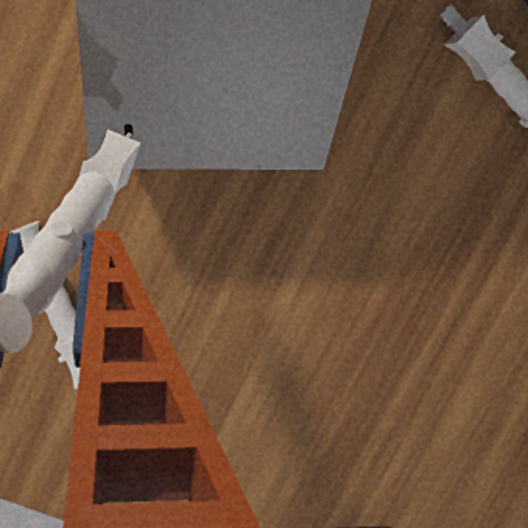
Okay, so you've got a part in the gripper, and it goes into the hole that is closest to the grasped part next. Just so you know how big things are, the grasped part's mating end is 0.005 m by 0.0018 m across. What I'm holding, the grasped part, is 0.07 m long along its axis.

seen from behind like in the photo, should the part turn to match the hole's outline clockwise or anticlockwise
anticlockwise

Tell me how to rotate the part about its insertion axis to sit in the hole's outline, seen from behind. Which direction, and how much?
Counterclockwise, 15 degrees

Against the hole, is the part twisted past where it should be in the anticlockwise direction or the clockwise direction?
clockwise

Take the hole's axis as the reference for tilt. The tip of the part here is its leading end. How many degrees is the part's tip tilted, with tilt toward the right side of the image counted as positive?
15°

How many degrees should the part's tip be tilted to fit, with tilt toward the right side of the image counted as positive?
-15°

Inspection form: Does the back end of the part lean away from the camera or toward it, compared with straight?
The back end leans 12° toward the camera.

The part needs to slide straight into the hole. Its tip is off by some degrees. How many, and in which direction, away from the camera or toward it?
12 degrees, away from the camera.

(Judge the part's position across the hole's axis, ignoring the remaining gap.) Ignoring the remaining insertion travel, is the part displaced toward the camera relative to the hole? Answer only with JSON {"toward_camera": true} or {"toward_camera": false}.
{"toward_camera": true}

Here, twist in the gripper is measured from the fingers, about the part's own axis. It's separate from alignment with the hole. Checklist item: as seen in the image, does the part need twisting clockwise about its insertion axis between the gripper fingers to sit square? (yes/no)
No

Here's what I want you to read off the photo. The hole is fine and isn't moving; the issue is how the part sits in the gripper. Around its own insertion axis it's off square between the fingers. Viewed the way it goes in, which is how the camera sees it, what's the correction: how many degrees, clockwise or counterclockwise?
17 degrees counterclockwise
